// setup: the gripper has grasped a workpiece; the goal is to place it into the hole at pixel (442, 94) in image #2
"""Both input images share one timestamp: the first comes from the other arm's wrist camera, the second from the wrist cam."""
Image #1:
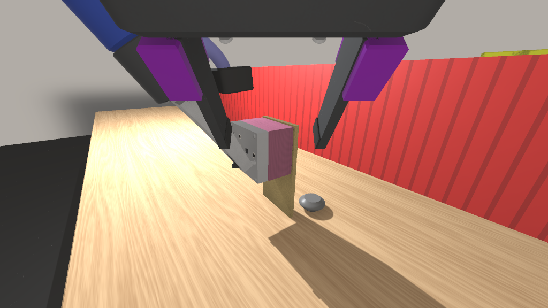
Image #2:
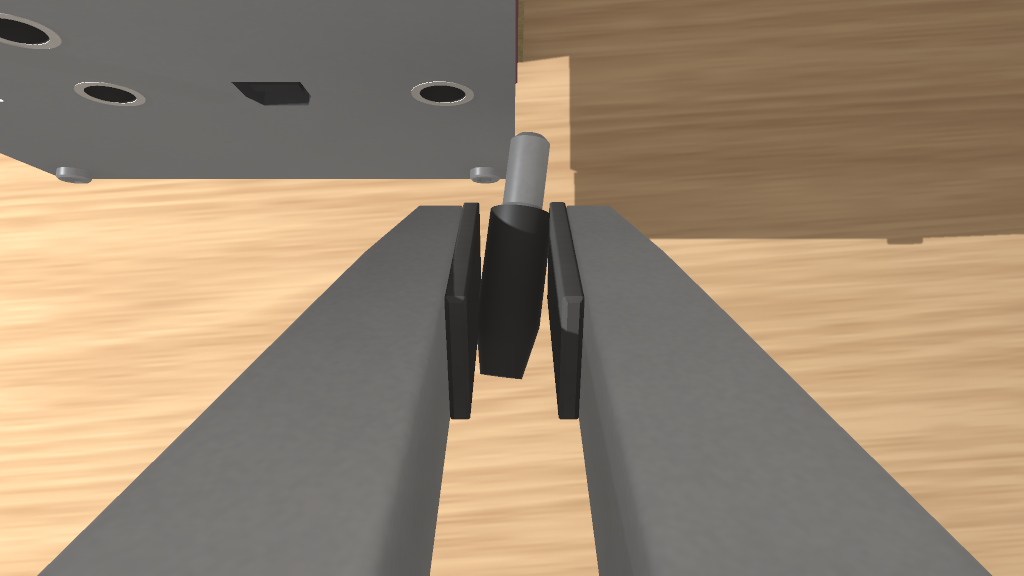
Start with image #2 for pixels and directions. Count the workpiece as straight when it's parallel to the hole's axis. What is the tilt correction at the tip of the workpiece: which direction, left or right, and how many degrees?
Left, 7°
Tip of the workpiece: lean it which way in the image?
Left
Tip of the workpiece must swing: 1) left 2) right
1
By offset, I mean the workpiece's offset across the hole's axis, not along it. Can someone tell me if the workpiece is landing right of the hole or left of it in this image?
It's landing right of it.
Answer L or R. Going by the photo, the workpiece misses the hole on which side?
R
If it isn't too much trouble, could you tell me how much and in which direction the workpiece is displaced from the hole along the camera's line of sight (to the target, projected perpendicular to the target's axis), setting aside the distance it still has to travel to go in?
5.1 mm away from the camera
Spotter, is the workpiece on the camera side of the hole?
No
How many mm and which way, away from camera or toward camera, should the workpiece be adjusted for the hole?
5.1 mm toward the camera.
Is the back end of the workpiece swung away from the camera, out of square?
No
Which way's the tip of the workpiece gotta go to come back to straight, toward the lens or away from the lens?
Toward
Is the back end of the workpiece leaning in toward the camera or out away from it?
toward
